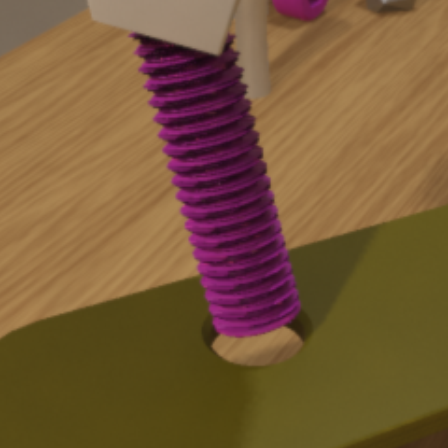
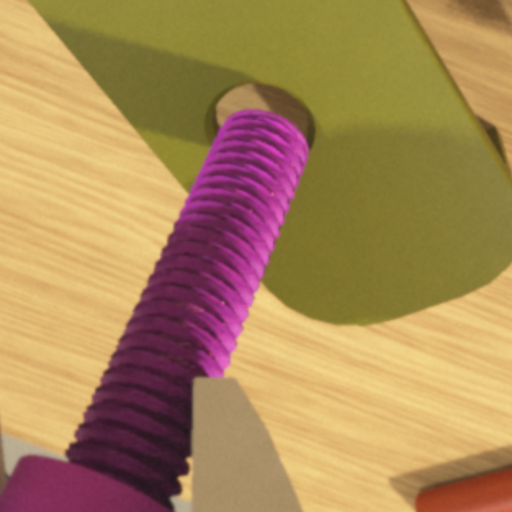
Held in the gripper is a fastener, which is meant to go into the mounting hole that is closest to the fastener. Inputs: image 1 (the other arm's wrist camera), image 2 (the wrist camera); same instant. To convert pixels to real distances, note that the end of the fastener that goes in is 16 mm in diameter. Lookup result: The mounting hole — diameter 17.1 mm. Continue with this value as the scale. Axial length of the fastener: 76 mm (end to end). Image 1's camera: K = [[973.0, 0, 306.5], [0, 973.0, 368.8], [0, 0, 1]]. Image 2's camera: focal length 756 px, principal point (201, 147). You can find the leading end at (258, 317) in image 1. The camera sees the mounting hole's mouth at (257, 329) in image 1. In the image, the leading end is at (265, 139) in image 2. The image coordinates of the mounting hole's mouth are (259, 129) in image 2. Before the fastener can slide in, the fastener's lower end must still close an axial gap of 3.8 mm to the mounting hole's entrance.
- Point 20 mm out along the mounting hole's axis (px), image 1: (254, 234)
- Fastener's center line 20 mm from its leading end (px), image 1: (229, 209)
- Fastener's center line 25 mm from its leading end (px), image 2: (215, 256)
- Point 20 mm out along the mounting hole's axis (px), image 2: (244, 198)
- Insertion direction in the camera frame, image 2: [0.18, -0.55, 0.82]
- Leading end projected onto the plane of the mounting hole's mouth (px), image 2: (267, 128)
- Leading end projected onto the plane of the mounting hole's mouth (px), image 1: (258, 334)
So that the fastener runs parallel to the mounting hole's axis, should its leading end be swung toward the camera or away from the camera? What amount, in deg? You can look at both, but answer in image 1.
Away, 14°
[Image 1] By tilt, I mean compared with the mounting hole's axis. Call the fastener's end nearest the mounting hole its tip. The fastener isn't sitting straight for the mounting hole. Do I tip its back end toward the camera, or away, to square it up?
Toward
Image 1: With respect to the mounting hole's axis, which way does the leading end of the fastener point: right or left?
Right
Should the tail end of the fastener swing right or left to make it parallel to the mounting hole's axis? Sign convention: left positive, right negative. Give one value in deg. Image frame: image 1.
-12
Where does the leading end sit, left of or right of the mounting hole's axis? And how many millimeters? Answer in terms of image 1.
Right, 0.2 mm
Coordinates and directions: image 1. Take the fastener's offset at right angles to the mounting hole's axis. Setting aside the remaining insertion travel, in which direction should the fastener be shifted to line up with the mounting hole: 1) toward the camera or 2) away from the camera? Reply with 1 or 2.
2
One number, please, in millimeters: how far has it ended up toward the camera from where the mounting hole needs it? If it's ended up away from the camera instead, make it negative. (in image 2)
+0.7 mm
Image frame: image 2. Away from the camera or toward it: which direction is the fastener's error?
Toward the camera.
